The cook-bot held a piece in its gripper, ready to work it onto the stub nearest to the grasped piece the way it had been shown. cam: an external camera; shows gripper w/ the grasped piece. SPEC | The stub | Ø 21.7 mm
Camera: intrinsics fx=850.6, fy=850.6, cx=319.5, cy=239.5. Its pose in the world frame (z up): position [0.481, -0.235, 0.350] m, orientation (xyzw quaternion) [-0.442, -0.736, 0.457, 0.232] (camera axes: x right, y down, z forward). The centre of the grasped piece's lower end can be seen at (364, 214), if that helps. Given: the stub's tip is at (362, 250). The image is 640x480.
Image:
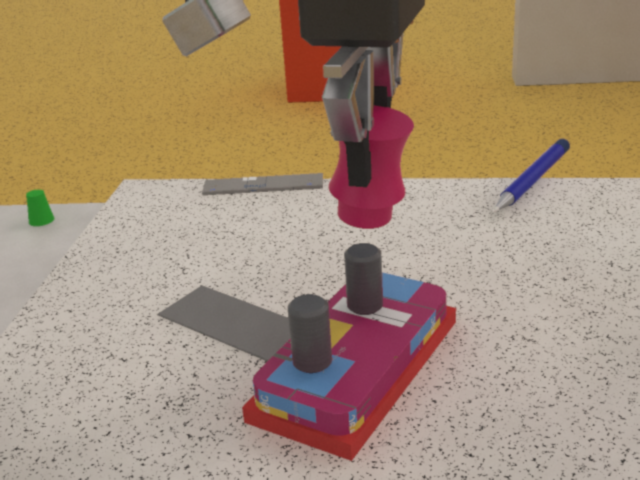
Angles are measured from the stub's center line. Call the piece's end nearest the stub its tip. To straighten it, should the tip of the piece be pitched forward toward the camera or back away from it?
The tip should be pitched forward toward the camera.
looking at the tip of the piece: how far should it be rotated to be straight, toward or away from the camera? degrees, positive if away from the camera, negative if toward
-5°
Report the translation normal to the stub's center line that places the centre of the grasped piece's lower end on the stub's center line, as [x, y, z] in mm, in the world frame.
[0.2, -2.1, 0.0]
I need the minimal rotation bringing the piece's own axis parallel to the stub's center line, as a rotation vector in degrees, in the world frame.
[8, -1, 0]
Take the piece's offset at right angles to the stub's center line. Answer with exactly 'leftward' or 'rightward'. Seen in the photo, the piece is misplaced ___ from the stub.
rightward
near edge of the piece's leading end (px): (364, 229)
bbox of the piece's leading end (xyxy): [337, 200, 391, 229]
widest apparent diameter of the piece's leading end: 55 px
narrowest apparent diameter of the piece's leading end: 28 px
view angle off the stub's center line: 61°
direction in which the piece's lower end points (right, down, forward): [-0.05, 0.83, 0.55]
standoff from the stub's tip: 23.4 mm
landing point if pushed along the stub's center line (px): (366, 250)
